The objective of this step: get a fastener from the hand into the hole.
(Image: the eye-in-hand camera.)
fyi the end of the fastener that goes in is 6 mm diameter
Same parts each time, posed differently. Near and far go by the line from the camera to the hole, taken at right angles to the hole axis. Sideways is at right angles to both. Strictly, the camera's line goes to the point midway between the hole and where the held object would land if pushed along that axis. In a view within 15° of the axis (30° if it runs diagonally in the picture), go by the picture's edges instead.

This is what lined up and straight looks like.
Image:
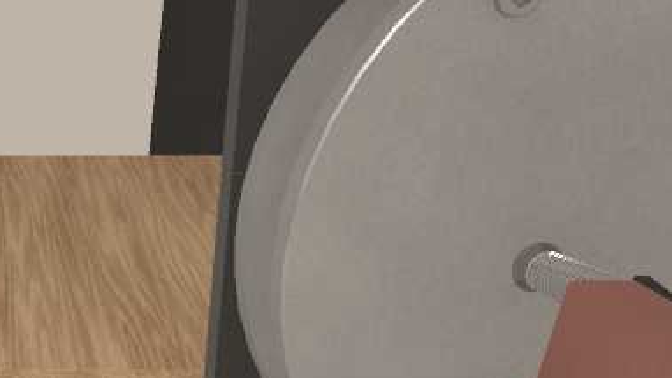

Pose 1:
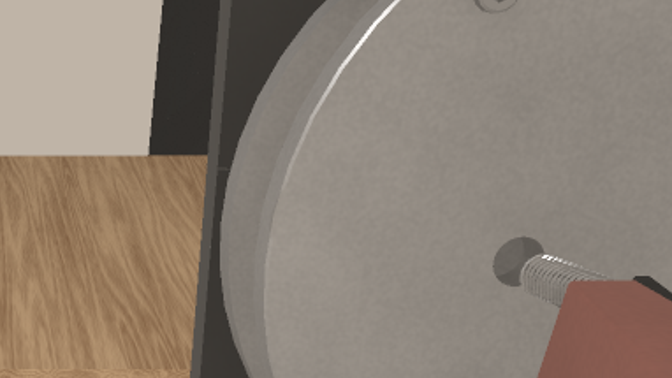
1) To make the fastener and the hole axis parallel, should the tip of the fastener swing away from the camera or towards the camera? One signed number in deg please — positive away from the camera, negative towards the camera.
1
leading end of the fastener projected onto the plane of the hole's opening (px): [528, 268]

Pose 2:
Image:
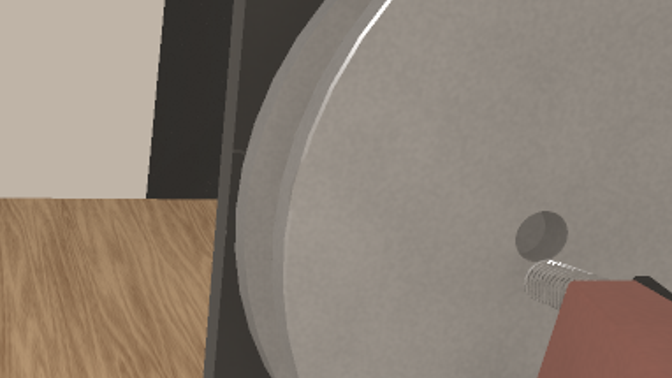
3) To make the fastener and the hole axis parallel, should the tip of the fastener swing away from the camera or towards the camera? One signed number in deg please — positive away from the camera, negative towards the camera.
0
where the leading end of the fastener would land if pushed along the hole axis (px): [536, 276]

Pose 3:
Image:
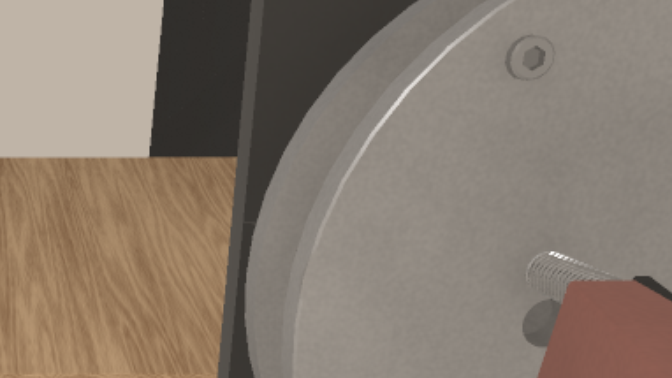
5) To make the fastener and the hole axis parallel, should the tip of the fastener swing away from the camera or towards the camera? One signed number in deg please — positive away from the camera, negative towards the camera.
0
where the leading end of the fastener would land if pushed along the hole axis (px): [544, 270]

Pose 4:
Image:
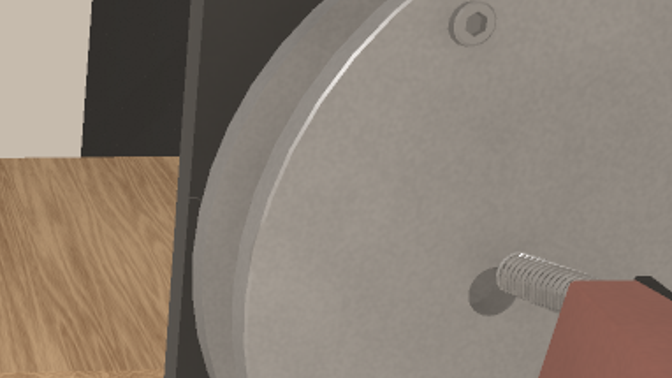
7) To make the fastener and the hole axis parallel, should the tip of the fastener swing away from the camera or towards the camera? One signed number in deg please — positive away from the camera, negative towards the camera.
4
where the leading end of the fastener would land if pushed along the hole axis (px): [504, 267]
